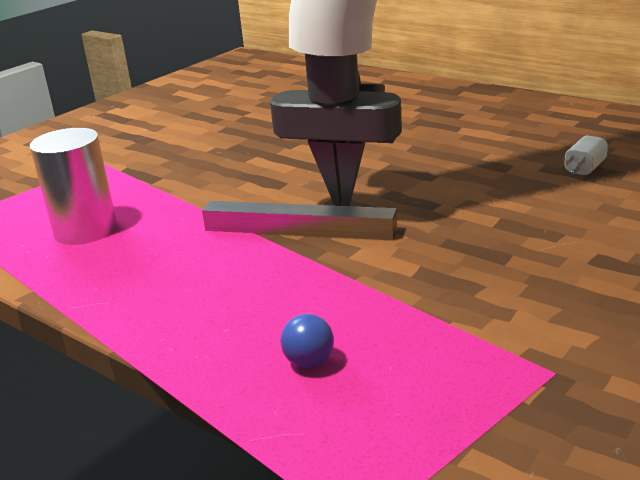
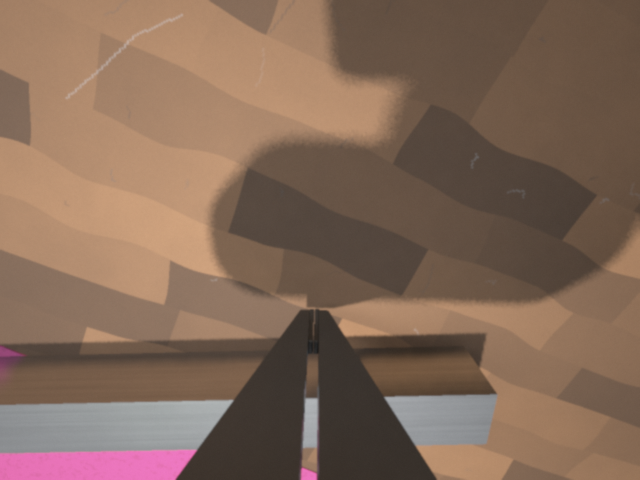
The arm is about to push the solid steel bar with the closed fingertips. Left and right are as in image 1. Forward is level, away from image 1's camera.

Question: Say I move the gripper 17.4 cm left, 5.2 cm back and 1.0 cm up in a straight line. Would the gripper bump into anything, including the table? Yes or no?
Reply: Yes
